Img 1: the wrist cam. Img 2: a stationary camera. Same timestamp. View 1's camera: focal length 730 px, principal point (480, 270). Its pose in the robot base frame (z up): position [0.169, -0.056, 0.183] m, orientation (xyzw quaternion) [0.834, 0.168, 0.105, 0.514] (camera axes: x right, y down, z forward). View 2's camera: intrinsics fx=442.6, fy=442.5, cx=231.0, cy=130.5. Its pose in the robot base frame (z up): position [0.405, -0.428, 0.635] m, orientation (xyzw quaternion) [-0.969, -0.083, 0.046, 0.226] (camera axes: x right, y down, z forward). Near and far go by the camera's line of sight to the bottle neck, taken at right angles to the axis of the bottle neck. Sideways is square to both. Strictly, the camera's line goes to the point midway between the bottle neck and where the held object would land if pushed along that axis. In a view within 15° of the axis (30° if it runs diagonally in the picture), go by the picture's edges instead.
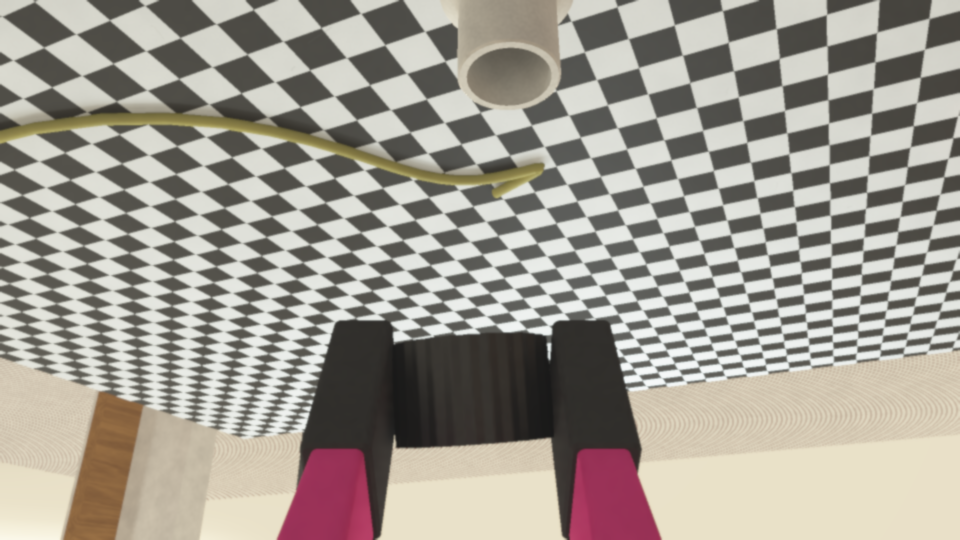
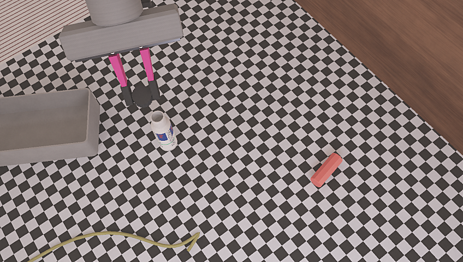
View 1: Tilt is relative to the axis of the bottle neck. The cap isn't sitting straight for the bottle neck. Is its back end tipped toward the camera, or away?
Away
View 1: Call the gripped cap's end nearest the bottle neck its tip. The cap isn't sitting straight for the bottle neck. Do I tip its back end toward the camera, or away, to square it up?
Toward
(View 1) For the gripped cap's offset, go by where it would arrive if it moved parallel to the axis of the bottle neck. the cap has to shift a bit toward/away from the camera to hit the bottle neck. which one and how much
toward, 1 mm
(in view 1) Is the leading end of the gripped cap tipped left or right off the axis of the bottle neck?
left
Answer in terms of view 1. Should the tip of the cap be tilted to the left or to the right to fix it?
The tip should be tilted to the right.
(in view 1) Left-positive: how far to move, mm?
-8 mm
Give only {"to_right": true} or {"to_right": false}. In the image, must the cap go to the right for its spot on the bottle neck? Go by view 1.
{"to_right": true}
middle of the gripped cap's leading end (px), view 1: (469, 342)
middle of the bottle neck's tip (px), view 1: (509, 78)
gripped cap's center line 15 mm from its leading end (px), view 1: (475, 435)
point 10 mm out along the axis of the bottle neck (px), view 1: (510, 118)
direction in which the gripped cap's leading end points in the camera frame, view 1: [-0.07, -0.98, 0.20]
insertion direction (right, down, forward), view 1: [0.00, -0.89, 0.45]
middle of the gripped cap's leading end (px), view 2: (143, 98)
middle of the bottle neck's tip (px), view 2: (157, 116)
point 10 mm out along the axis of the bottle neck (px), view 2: (155, 113)
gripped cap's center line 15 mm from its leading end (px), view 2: (141, 95)
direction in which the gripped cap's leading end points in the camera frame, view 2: [-0.07, 0.21, 0.97]
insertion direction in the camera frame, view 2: [0.05, 0.45, 0.89]
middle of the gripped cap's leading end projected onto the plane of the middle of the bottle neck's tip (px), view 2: (152, 118)
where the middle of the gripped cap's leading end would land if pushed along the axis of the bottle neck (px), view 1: (470, 80)
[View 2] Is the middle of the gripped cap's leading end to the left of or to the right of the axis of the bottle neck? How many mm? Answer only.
left, 8 mm
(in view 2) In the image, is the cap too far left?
Yes
